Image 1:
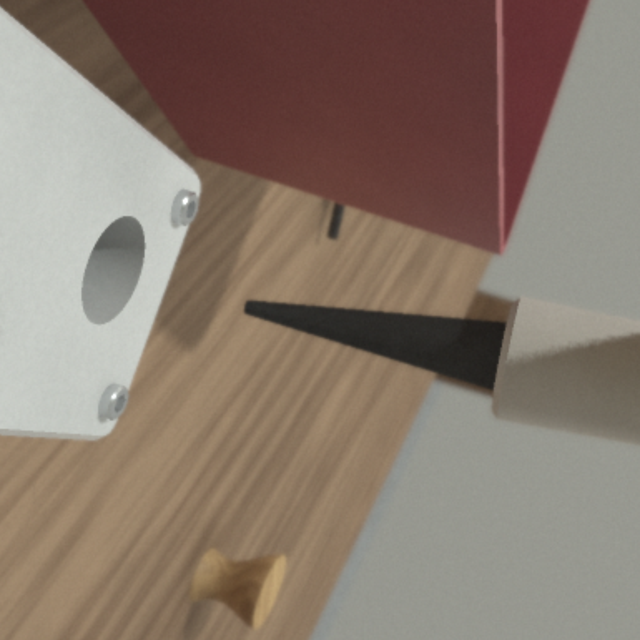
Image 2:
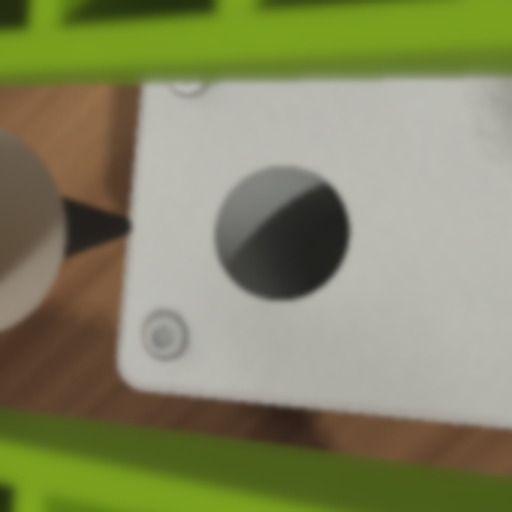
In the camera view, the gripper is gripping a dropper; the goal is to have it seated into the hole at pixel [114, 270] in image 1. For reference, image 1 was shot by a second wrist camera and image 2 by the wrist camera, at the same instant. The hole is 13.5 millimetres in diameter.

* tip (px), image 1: [246, 307]
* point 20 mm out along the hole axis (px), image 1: [287, 322]
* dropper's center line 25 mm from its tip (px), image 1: [439, 344]
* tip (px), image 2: [123, 226]
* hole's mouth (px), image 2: [281, 233]
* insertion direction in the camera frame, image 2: [0.51, 0.10, 0.86]
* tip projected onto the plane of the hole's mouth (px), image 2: [161, 237]
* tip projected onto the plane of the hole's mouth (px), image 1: [158, 280]
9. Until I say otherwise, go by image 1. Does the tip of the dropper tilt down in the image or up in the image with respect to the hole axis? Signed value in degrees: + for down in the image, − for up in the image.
6
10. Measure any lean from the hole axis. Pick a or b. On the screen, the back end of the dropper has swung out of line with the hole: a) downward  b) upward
b
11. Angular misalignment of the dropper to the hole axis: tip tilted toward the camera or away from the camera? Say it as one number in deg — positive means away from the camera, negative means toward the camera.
-2
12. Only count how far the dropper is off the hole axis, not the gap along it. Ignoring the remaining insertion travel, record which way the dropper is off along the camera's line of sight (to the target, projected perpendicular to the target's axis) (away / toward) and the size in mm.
Away, 12.1 mm
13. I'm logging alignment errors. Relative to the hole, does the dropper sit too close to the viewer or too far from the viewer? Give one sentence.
It sits too far from the viewer.
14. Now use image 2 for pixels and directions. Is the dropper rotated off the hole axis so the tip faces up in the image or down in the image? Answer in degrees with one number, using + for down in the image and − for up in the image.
-6
